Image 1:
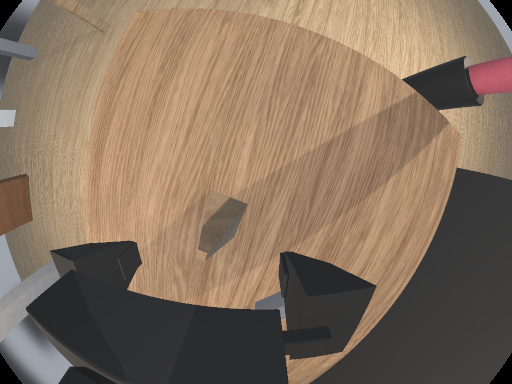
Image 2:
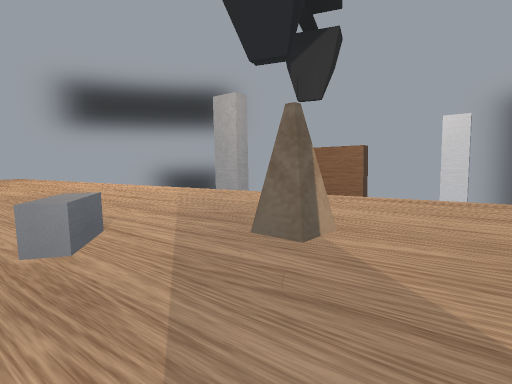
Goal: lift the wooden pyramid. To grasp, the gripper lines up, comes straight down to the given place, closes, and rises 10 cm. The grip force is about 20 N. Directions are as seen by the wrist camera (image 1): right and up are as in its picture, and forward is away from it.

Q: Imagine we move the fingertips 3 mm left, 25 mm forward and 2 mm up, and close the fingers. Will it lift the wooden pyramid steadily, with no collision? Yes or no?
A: Yes
